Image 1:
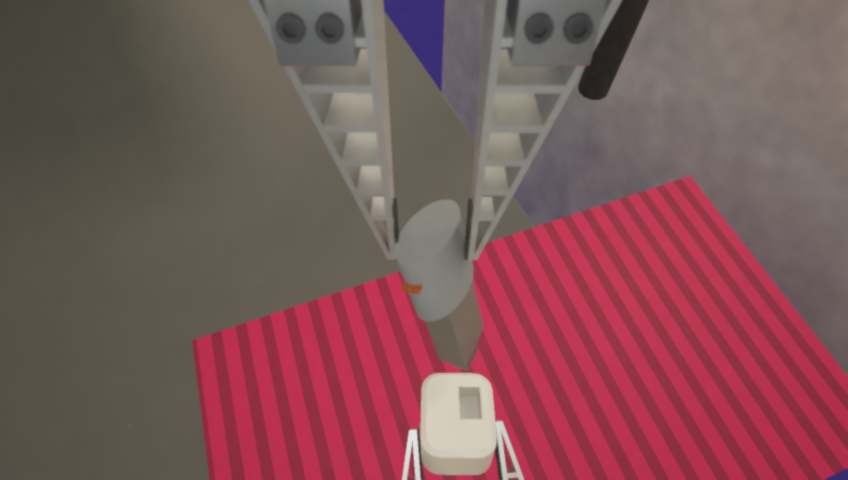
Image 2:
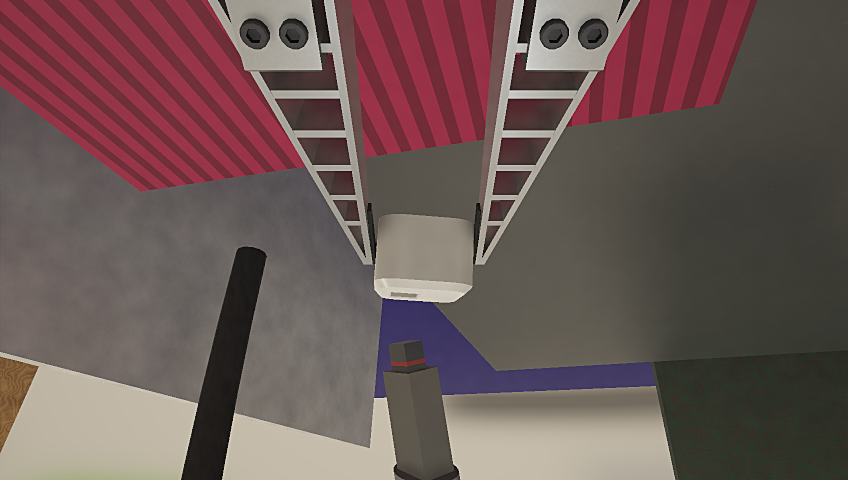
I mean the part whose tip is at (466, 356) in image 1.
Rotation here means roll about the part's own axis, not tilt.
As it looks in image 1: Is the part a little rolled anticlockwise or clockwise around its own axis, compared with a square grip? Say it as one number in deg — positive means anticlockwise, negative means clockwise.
-25
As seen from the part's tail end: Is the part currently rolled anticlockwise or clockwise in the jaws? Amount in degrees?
clockwise, 25°
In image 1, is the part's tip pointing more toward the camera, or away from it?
away
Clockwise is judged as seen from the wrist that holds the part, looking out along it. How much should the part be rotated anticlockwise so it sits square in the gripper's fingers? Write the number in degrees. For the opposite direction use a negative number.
+25
